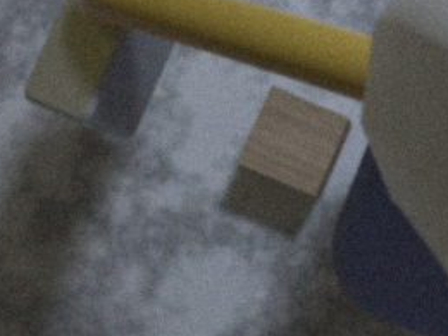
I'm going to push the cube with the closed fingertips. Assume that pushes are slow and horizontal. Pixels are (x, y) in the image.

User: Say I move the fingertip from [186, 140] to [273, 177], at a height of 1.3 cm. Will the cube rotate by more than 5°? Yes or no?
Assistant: Yes
